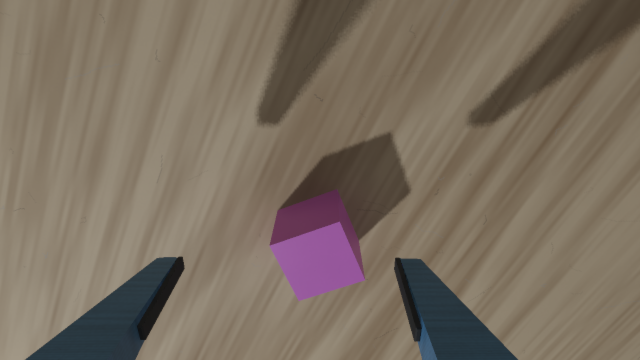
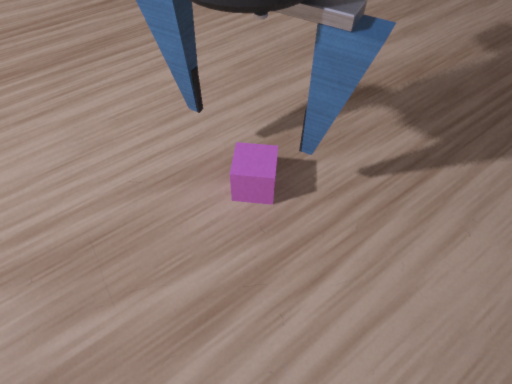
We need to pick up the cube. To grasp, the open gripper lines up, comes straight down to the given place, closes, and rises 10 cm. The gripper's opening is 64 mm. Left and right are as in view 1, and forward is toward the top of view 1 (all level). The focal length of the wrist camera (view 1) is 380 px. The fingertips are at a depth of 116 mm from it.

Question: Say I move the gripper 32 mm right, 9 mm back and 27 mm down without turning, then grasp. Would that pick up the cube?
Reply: No.

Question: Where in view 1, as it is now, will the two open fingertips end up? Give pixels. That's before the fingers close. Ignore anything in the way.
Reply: (294, 240) and (464, 241)

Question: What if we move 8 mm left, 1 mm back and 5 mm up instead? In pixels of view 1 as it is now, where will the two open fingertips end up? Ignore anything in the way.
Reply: (149, 274) and (368, 275)
